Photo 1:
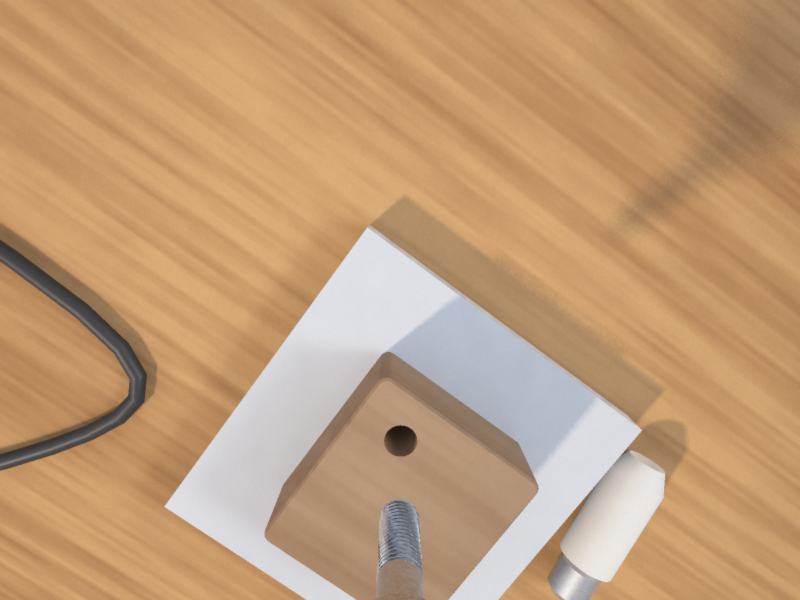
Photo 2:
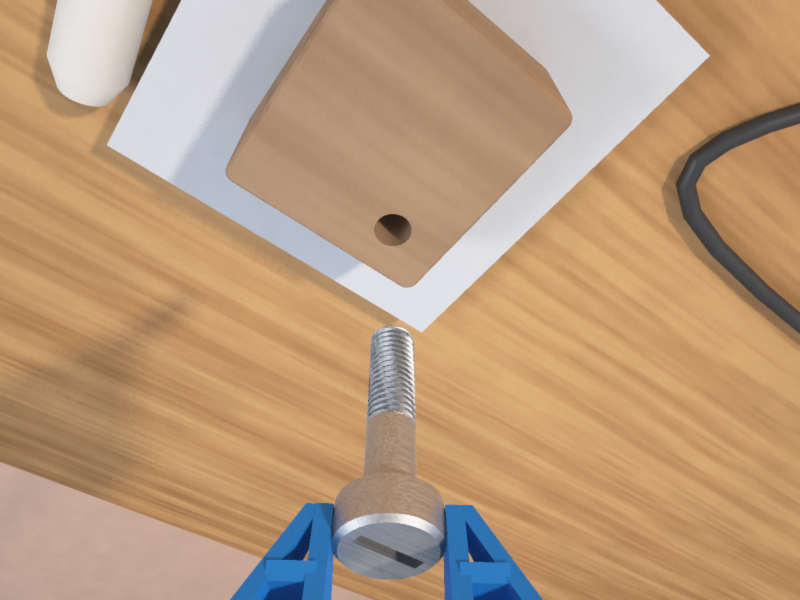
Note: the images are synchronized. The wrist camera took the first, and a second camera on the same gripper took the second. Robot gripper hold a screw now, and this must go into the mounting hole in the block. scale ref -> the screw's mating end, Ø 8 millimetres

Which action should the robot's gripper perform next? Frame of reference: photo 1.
It's lined up and straight, so guide it straight in.
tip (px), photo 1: [399, 516]
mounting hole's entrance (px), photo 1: [400, 441]
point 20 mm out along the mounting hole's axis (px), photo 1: [400, 475]
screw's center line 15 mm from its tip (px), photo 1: [399, 559]
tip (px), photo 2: [392, 340]
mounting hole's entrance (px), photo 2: [392, 230]
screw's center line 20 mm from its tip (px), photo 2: [391, 423]
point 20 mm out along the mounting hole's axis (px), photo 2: [392, 281]
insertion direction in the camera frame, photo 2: [0.00, -0.61, 0.79]
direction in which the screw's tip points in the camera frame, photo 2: [0.00, -0.61, 0.79]
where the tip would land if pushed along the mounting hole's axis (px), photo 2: [394, 230]
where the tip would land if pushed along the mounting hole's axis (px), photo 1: [399, 441]
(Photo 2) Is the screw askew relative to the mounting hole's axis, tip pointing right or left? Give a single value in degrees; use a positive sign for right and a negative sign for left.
0.1
